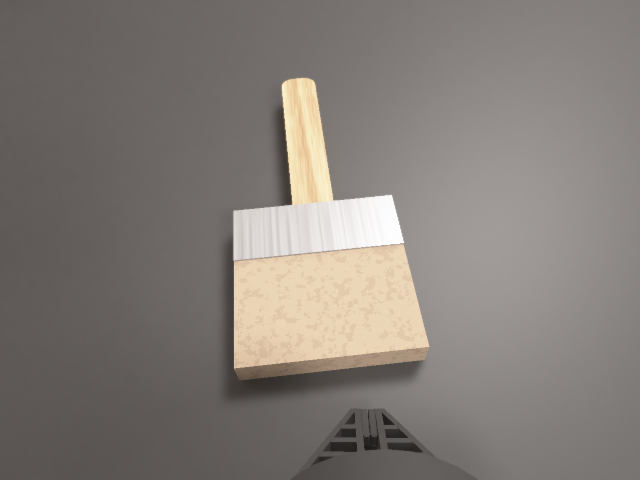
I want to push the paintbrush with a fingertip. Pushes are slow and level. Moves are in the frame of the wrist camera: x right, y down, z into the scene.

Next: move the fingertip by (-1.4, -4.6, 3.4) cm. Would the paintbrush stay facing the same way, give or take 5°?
Yes.
